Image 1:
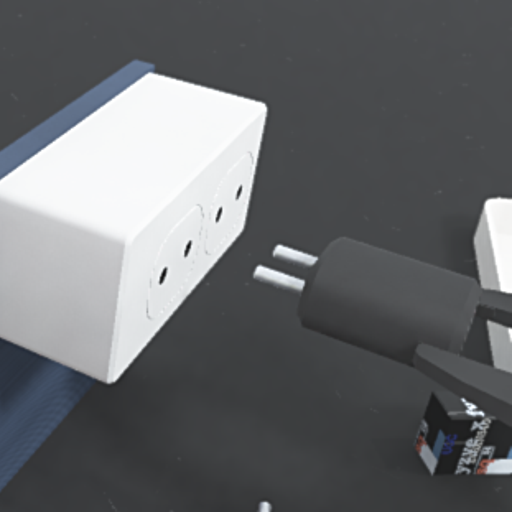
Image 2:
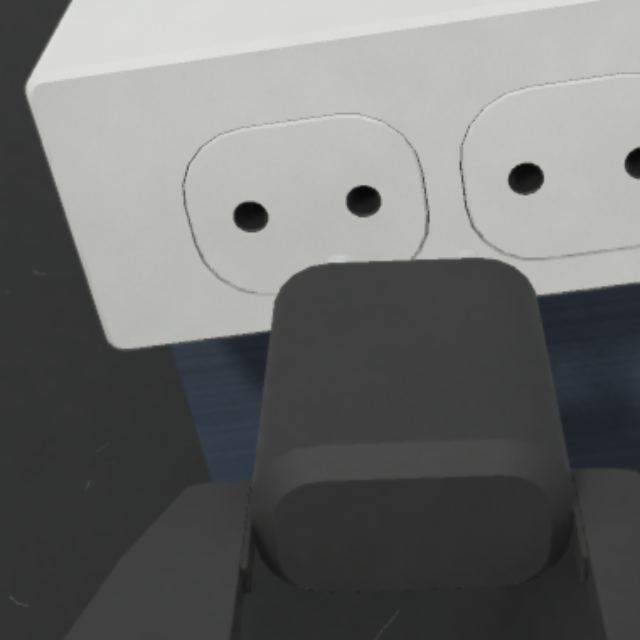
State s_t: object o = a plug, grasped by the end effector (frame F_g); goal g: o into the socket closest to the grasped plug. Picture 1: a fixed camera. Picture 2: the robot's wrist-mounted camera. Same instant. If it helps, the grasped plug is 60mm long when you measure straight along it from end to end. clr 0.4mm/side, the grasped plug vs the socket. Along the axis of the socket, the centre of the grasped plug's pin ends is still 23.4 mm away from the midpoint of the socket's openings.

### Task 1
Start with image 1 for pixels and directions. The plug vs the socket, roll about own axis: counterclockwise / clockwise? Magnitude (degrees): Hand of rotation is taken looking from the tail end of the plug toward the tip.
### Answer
6° clockwise

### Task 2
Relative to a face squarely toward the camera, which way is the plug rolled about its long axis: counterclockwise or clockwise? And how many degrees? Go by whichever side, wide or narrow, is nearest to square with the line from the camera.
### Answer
26° counterclockwise

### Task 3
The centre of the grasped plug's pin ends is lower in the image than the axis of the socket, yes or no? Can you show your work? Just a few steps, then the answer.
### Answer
Tip at [265, 261], socket at [175, 262]
Gap along the axis ≈ 23.4 mm
Pushed straight in, it lands at [196, 237]
Its miss has a component of 30.2 px up in the image
Scale that way ≈ 3.14 px/mm
Offset = 30.2 / 3.14 = 9.6 mm
=> No

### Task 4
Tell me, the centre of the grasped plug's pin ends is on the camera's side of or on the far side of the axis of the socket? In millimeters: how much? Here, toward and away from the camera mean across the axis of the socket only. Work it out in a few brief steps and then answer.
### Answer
Image 1: tip at [265, 261], socket at [175, 262]
Image 2: tip at [403, 262], socket at [307, 209]
Let g be the gap along the axis, d the offset away from image 1's camera, and s the offset downward in image 1
s ≈ -9.6 mm
In image 1 it looks 26.0 mm out along the axis: 0.96 g + 0.27 d = 26.0
In image 2 it looks 15.0 mm across the axis (right is positive): 0.95 d - 0.3 s = 15.0
Solving: g = 23.5 mm, d = 12.8 mm
=> 12.8 mm to the far side
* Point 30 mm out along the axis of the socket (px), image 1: [268, 295]
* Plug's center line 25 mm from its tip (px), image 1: [345, 288]
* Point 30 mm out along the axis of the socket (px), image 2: [298, 306]
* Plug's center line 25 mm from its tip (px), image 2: [406, 357]
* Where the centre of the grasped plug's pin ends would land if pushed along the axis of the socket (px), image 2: [401, 189]
